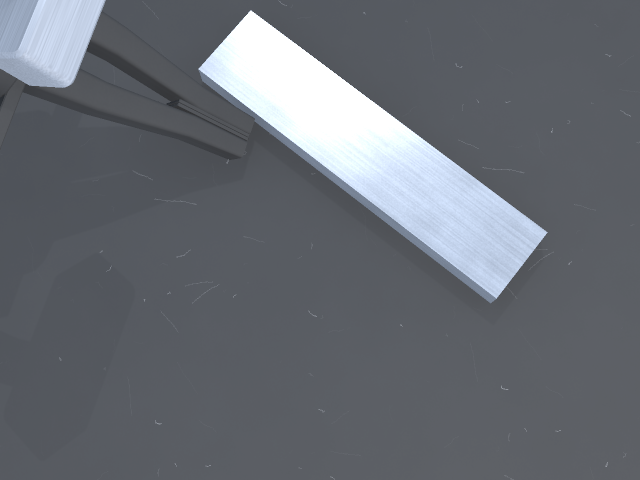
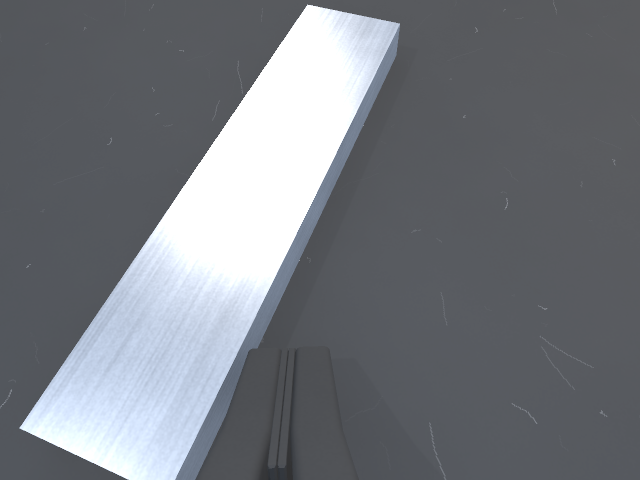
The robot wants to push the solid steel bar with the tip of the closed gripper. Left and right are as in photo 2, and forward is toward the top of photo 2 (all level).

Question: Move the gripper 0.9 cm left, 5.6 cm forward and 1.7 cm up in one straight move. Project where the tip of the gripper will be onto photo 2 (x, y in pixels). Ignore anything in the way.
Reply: (262, 167)

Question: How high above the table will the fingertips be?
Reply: 2.4 cm

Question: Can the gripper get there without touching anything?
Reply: No
